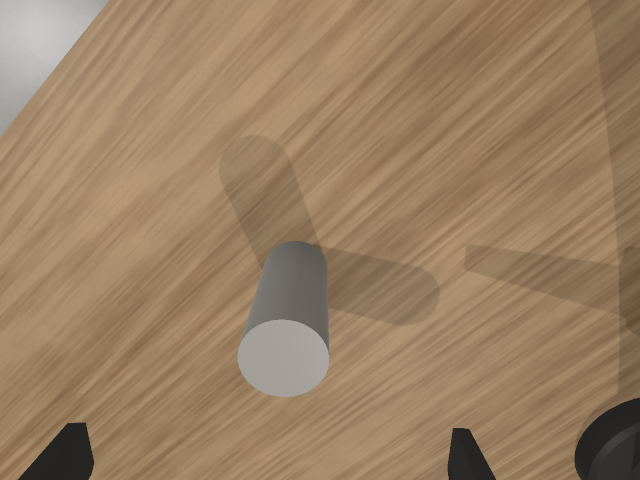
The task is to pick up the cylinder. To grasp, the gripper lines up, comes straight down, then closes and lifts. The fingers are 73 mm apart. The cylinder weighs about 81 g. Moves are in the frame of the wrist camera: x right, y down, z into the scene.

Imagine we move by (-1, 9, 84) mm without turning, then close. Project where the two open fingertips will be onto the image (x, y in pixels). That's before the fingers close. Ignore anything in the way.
(195, 368) and (384, 370)

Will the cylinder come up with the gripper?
No.
